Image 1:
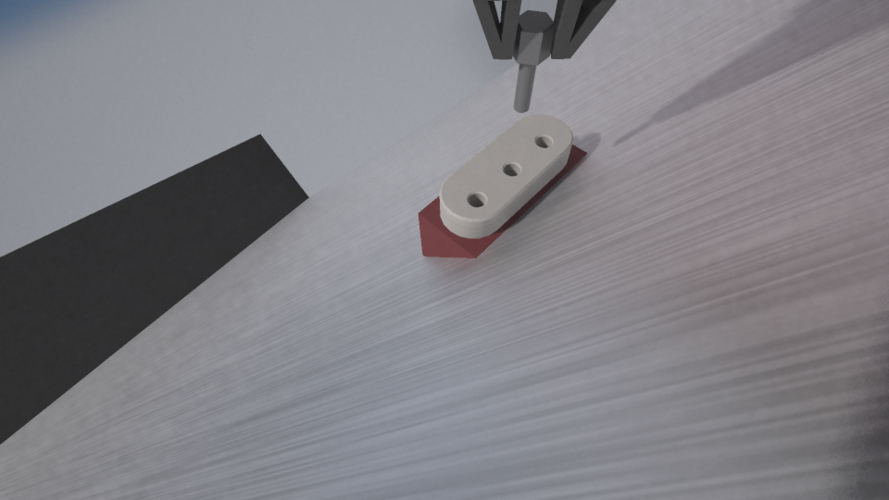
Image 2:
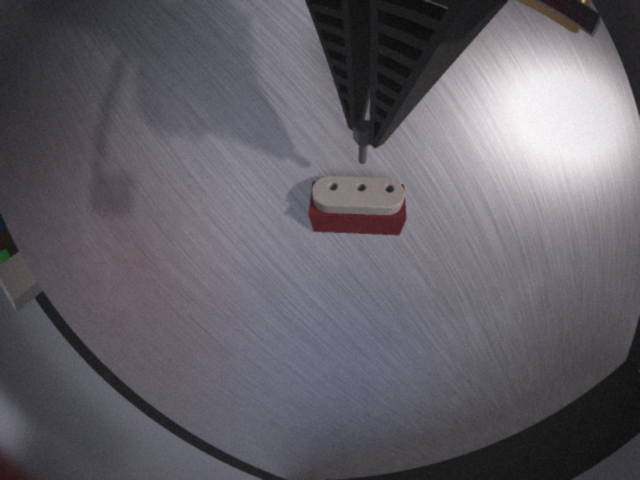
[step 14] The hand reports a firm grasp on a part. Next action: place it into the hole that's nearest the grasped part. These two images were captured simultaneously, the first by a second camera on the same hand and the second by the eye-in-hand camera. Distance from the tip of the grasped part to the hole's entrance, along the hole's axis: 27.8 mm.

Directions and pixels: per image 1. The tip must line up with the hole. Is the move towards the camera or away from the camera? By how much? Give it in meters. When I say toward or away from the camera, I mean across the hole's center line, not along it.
0.0000 m

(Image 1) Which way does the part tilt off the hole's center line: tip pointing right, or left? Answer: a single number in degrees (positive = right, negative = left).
0

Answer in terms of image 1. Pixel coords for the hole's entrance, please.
(512, 168)

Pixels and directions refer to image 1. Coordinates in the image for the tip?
(521, 109)

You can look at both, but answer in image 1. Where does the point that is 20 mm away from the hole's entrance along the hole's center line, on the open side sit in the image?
(518, 127)

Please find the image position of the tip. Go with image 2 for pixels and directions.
(362, 161)

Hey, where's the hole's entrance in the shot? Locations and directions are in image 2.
(361, 187)

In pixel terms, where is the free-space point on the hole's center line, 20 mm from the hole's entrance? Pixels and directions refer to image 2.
(362, 169)

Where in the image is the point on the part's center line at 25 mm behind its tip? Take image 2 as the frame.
(363, 131)

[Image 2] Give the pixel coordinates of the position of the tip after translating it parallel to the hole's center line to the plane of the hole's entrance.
(361, 187)

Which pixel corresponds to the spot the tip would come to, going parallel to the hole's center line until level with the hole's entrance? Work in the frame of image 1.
(511, 169)
